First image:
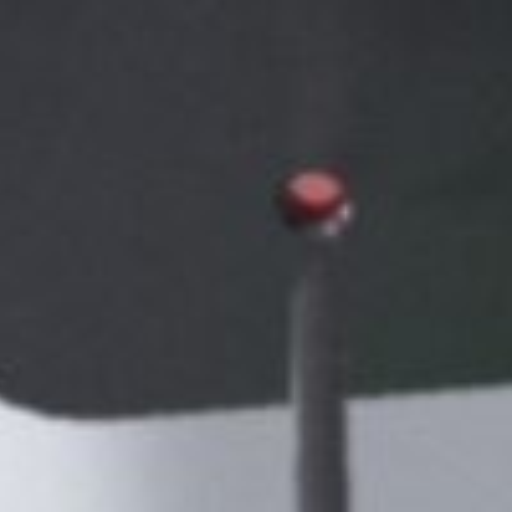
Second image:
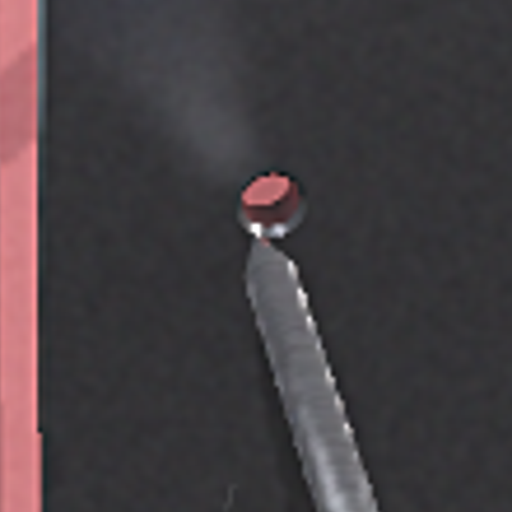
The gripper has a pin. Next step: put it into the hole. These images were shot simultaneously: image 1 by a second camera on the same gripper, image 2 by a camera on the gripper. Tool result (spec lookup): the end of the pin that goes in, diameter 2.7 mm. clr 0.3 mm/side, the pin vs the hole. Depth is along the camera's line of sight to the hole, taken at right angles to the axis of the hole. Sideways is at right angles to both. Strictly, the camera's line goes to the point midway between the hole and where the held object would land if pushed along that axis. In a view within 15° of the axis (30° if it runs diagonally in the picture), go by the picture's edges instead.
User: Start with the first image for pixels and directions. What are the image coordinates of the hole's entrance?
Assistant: (313, 204)

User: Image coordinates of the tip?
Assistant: (315, 265)

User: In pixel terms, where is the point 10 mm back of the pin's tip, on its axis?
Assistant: (318, 369)

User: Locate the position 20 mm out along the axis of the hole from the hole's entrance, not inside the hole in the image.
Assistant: (291, 411)

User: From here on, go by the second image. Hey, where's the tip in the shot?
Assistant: (257, 237)

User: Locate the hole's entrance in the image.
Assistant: (272, 204)

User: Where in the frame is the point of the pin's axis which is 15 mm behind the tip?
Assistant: (306, 386)

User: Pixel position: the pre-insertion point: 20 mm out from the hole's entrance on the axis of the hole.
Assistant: (348, 378)

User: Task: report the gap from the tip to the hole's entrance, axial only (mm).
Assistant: 3.8

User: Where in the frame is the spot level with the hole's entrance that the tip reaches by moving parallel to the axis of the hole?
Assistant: (244, 207)

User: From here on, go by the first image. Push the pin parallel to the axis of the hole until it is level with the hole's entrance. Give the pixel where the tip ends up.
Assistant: (319, 229)

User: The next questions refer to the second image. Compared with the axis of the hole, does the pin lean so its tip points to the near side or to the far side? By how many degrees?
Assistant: 2.9° to the near side

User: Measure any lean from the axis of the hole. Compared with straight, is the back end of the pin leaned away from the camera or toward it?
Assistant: Away from the camera

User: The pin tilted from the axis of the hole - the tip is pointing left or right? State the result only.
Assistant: right

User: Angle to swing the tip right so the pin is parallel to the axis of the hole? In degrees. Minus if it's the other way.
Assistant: -2.4
